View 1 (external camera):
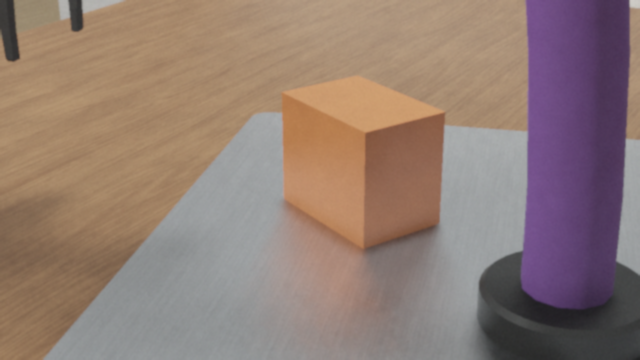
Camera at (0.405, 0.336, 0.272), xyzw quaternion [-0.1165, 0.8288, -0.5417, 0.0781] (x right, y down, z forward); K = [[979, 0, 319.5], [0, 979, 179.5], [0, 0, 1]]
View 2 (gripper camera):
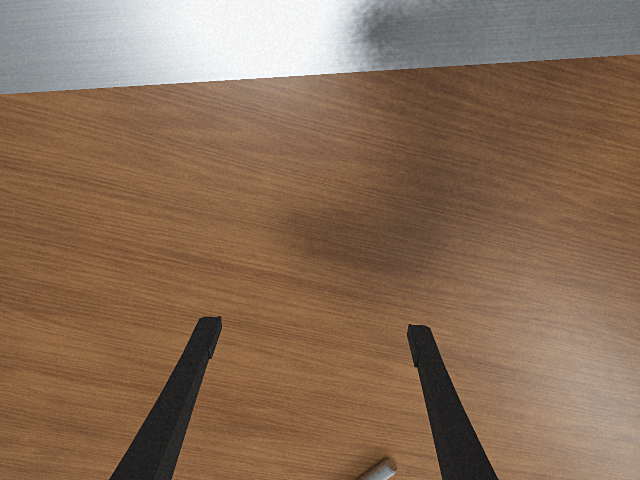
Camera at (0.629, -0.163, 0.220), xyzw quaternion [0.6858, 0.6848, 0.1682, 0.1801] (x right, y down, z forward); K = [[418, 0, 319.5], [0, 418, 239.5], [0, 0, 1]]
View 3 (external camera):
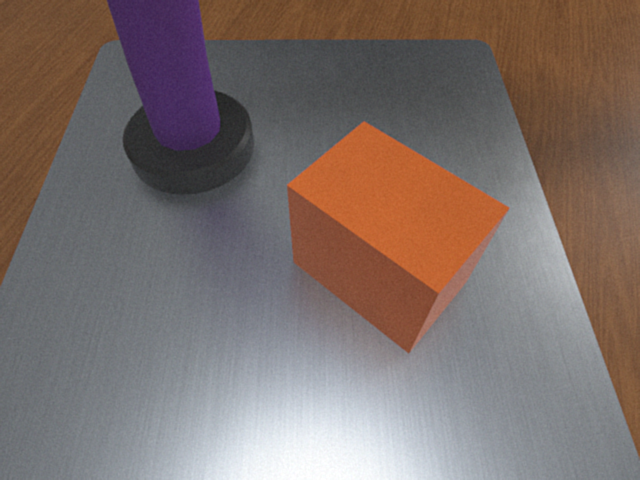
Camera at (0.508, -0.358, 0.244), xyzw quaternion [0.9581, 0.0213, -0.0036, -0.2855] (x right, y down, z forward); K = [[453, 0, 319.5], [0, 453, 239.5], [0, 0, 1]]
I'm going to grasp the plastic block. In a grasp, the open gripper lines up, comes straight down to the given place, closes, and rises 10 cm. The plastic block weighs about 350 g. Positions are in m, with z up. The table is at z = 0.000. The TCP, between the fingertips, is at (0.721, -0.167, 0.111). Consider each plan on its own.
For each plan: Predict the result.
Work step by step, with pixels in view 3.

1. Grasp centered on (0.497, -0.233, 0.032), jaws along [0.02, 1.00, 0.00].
Open fingertips: (303, 313) and (311, 214)
Their height above the table: 0.032 m
Way in: a finger hits the plastic block at (312, 164).
Answer: A finger hits the plastic block on the way in.

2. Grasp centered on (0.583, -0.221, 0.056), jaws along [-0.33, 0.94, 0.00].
Open fingertips: (449, 179) and (507, 275)
Their height above the table: 0.056 m
Way in: clear.
The fingers overlap it by 0.019 m from their tips.
They meet a corner or a slope.
That's too steep for friction to hold.
Answer: It slips out as the fingers close.
